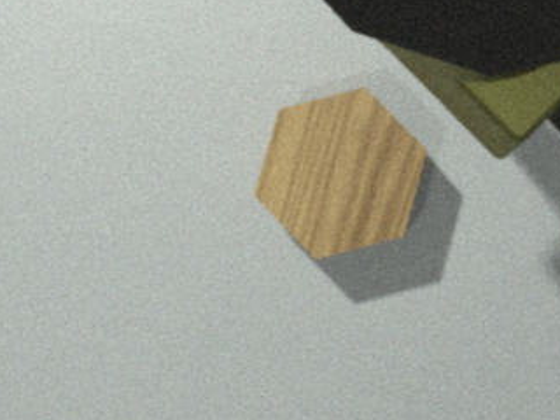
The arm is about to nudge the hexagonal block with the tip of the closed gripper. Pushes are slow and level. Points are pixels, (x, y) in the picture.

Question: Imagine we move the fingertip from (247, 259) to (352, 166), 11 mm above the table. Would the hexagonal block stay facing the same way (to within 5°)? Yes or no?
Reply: Yes
